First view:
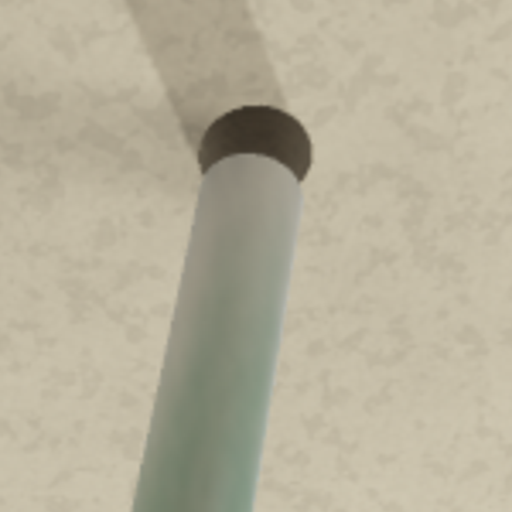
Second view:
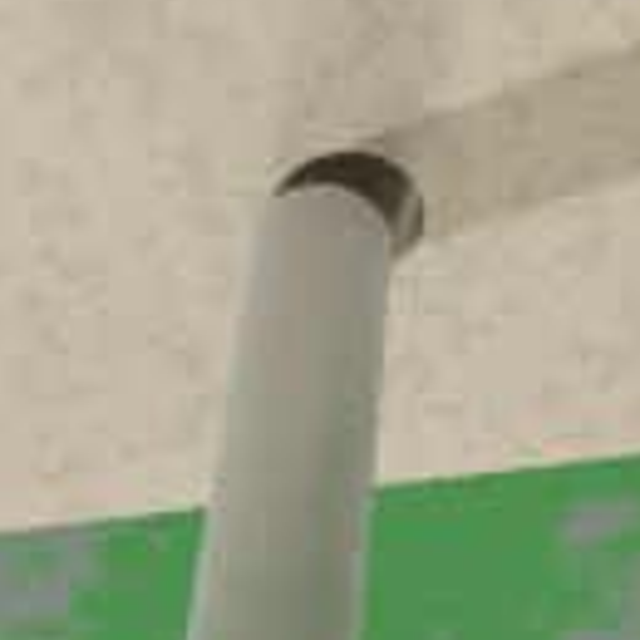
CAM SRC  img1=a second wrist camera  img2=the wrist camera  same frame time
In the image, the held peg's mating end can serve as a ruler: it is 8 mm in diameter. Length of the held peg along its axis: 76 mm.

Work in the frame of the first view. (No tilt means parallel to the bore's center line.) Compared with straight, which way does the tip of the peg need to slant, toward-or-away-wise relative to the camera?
Away from the camera
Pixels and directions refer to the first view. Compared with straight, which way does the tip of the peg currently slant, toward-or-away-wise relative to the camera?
Toward the camera
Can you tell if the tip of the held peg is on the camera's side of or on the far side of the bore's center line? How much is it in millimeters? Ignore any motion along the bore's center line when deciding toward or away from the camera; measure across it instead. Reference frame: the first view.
Far side, 1.4 mm
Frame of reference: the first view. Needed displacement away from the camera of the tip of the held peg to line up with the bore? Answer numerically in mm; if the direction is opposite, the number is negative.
-1.4
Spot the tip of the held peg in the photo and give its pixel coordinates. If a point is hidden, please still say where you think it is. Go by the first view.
(252, 189)
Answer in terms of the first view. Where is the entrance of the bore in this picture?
(255, 155)
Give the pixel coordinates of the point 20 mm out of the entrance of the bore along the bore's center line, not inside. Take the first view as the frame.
(264, 310)
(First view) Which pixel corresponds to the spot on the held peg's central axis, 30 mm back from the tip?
(202, 459)
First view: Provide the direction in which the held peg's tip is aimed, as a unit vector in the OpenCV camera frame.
[0.14, -0.75, 0.64]
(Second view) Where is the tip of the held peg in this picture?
(323, 239)
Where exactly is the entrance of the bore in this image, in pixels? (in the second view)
(347, 215)
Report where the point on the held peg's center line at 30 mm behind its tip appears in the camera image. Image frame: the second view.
(285, 538)
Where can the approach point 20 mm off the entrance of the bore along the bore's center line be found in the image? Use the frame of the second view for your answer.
(353, 444)
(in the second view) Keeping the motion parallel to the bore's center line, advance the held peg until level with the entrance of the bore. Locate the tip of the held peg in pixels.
(322, 212)
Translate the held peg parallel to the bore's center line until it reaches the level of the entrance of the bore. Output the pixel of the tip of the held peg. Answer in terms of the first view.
(251, 171)
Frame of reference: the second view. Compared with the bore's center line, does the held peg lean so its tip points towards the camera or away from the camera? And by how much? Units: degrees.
Away, 8°
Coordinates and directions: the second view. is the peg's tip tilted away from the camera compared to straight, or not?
yes
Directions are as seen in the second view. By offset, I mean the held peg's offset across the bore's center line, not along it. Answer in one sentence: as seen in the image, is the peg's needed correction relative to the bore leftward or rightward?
Its needed correction is rightward.
